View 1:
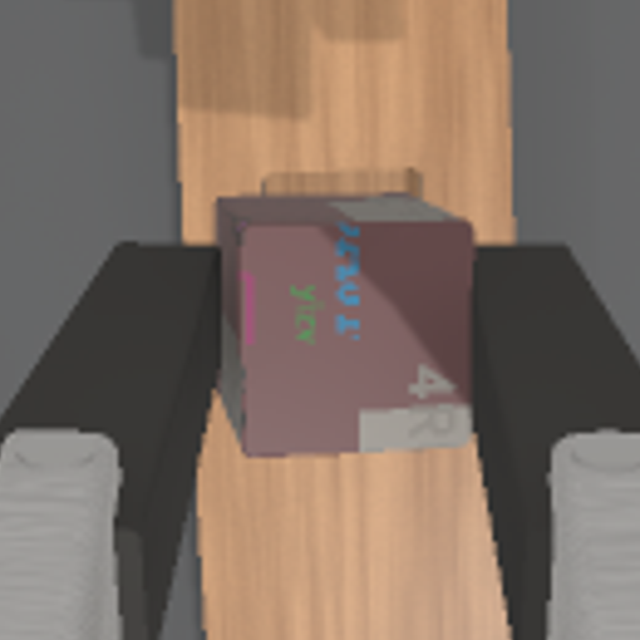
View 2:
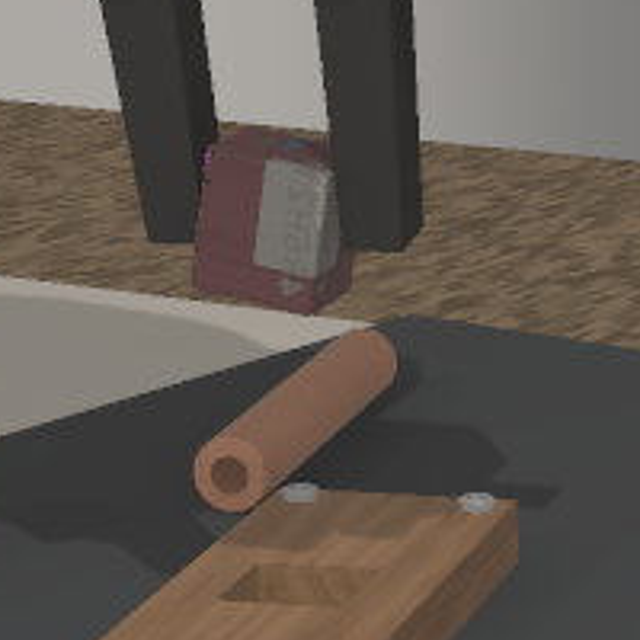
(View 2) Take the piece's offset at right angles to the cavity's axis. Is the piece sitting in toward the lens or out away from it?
out

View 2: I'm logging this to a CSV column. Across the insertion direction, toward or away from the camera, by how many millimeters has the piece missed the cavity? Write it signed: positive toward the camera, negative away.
-3.3

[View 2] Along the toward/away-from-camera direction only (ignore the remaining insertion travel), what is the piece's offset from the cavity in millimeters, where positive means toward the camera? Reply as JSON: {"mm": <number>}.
{"mm": -3.3}

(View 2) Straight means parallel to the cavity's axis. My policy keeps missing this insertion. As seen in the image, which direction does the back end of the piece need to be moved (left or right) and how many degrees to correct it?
Left, 10 degrees

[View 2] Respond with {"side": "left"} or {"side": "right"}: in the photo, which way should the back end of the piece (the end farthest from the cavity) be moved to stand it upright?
{"side": "left"}

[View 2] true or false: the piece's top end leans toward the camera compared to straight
true

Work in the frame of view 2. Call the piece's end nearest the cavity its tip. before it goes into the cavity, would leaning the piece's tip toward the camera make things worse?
no

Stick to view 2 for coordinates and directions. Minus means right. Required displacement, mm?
-1.8 mm

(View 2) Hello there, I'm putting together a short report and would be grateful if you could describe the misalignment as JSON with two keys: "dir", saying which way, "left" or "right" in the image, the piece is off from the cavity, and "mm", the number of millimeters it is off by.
{"dir": "left", "mm": 1.8}

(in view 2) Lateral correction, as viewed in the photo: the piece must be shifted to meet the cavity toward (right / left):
Right
